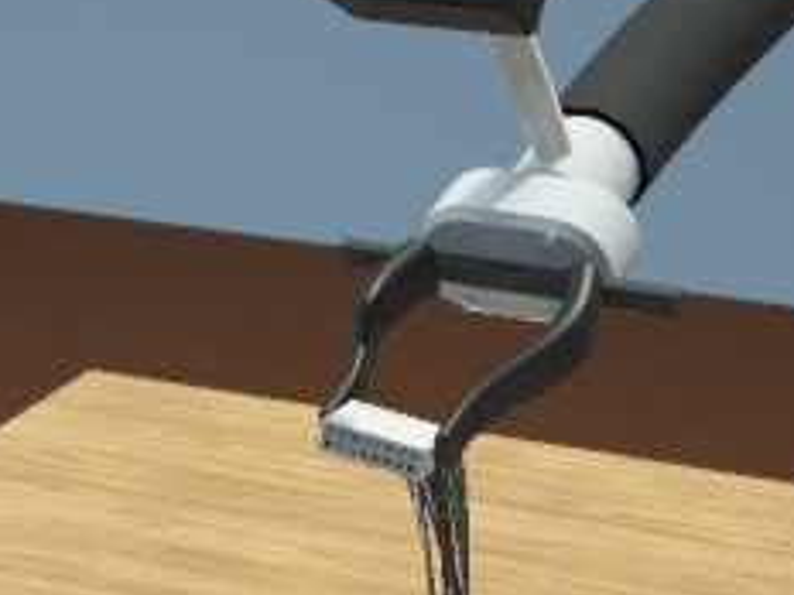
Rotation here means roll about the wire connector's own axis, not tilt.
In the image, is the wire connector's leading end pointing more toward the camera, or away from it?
Toward

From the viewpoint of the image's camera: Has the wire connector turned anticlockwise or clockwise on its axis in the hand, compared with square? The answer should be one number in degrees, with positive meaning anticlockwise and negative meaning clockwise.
-7

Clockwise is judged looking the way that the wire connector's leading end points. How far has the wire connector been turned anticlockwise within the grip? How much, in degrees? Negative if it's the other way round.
7

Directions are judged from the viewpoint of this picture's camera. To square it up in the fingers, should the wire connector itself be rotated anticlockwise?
Yes

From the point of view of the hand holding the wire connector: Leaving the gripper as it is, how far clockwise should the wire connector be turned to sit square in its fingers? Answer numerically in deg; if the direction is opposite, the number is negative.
7
